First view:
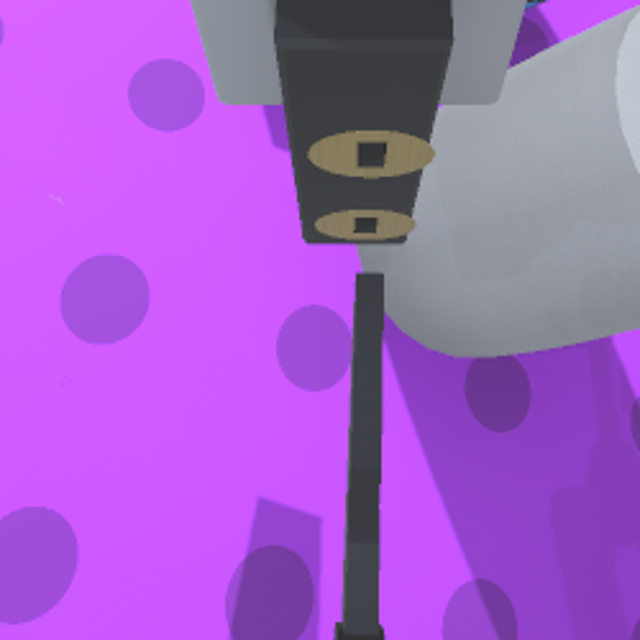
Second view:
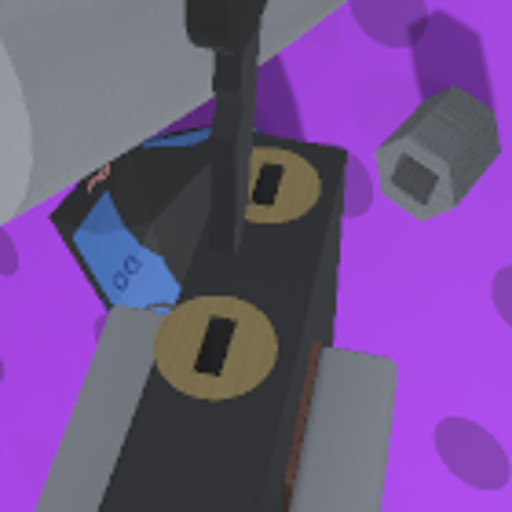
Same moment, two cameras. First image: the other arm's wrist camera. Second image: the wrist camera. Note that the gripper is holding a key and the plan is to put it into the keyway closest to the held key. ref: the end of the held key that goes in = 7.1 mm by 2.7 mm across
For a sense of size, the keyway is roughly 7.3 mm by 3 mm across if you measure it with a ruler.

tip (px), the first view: (369, 275)
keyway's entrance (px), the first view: (371, 155)
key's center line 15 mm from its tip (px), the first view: (364, 444)
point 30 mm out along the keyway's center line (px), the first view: (373, 487)
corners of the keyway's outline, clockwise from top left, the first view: (357, 141), (387, 141), (384, 167), (356, 167)
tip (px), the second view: (224, 245)
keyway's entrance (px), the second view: (215, 345)
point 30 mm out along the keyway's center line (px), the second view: (217, 121)
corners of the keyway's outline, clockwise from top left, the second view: (211, 315), (237, 320), (219, 377), (192, 371)
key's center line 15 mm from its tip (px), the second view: (231, 132)
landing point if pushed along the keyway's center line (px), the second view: (223, 325)
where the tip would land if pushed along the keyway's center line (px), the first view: (369, 164)
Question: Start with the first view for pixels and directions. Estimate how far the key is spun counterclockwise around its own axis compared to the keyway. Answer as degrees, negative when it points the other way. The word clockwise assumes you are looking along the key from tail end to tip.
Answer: -2
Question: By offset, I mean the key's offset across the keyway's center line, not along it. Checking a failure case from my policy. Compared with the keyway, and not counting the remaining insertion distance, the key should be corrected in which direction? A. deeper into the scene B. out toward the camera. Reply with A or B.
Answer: B
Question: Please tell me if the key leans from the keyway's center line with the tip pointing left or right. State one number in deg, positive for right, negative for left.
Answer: 2
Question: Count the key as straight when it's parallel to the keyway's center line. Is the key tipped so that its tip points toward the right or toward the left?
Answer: Its tip points toward the right.
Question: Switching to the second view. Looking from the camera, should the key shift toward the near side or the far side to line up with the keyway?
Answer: Near side
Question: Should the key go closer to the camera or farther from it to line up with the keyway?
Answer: Closer
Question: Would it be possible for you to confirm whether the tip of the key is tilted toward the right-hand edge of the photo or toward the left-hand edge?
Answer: It is tilted toward the left-hand edge.
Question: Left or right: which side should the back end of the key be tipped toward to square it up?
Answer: Left
